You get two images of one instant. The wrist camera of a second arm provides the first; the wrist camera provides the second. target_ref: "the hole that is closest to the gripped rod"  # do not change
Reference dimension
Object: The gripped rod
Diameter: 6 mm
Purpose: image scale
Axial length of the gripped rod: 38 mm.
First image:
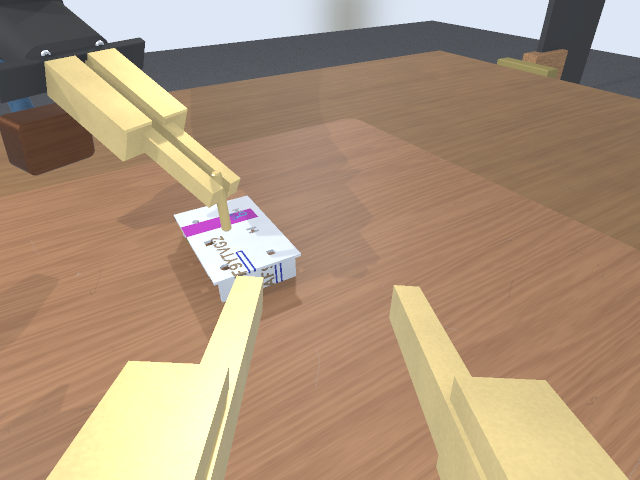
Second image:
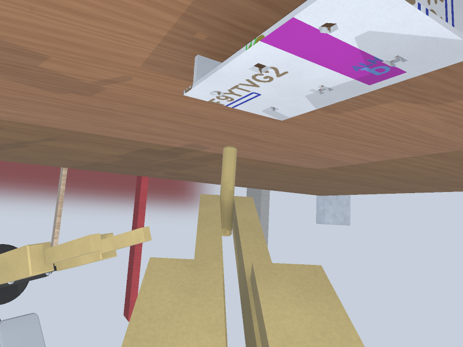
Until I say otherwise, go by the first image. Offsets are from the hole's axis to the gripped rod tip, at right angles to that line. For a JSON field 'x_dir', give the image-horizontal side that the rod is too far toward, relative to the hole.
right

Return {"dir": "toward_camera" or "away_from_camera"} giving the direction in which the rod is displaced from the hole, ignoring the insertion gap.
{"dir": "away_from_camera"}
